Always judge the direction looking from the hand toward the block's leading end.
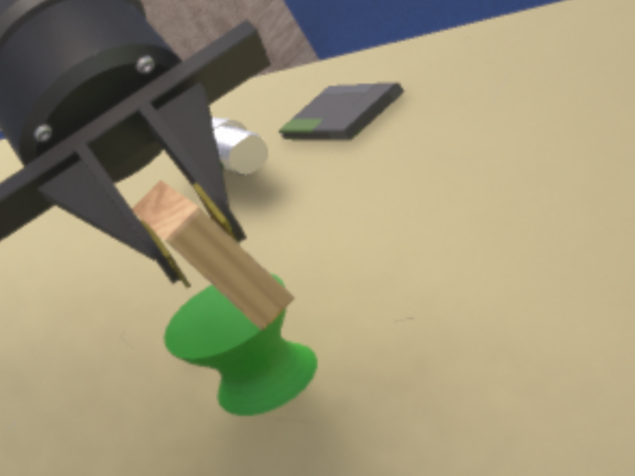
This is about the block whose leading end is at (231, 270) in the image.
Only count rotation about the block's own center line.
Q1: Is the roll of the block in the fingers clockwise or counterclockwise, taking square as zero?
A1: Clockwise
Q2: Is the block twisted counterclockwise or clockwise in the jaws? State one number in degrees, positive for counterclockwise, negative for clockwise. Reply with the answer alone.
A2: -12
